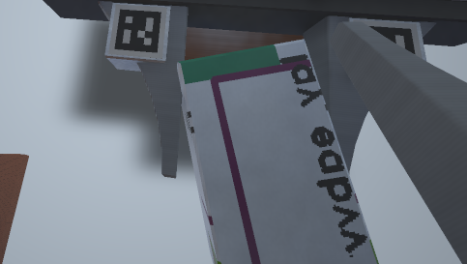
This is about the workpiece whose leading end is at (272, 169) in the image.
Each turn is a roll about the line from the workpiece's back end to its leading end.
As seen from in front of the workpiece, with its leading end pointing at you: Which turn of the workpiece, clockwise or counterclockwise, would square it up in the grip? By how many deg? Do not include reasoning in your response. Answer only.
Clockwise, 15°
